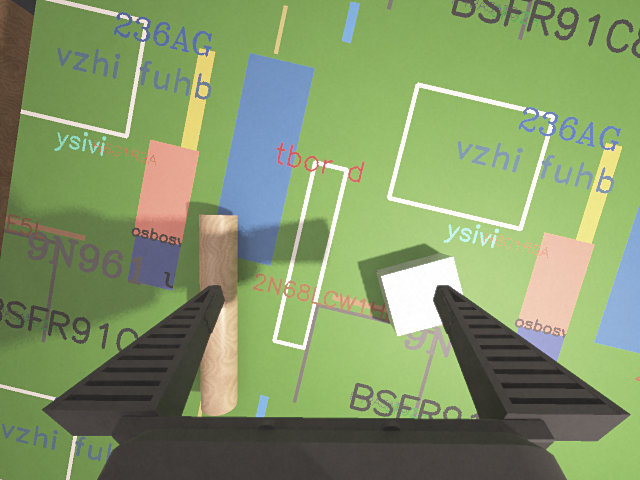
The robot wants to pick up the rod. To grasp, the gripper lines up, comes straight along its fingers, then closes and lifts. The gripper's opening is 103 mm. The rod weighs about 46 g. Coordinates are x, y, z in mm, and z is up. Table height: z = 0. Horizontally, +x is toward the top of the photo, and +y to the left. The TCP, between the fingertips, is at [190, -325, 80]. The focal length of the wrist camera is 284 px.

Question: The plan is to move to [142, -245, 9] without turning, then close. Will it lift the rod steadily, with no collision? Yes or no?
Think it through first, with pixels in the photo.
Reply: Open fingertips: [155, 329] and [290, 330]
Their height above the table: 9 mm
Way in: clear.
The fingers overlap it by 22 mm from their tips.
Width at the pads: 25 mm
Once gripped, the pads press on it head-on.
Weight: about 46 g
Center of mass: [219, 312]
The pads can hold that.
Answer: Yes
